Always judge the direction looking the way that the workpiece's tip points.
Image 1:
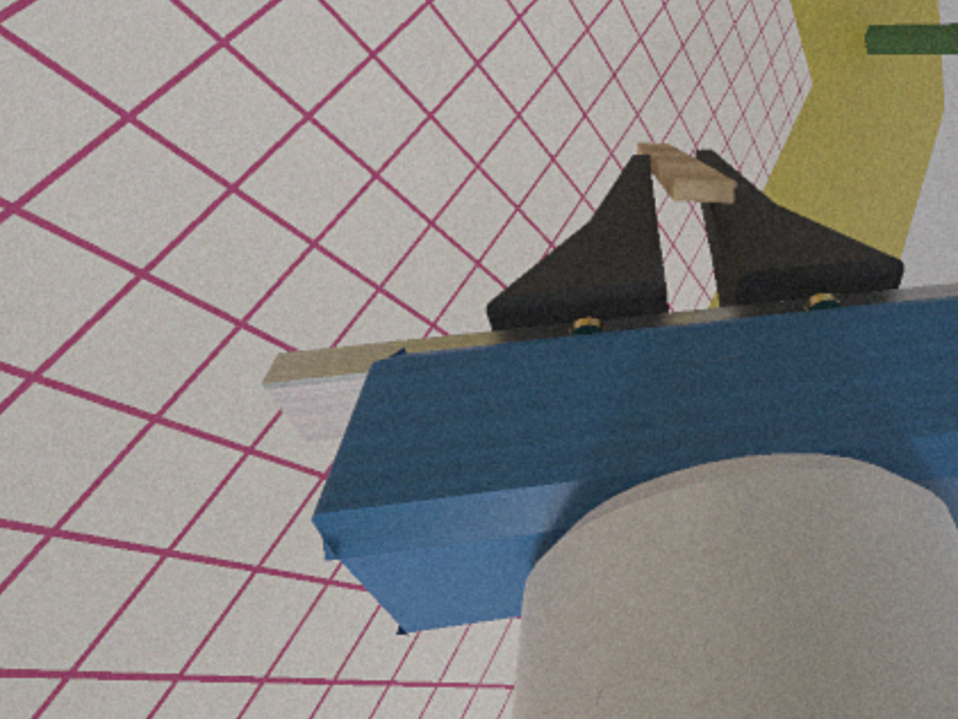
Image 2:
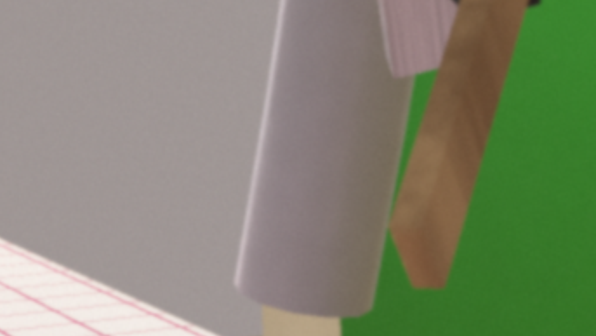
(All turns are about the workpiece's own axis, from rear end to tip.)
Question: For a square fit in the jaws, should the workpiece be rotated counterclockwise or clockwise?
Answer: counterclockwise
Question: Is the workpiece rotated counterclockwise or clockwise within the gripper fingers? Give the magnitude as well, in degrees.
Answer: clockwise, 8°
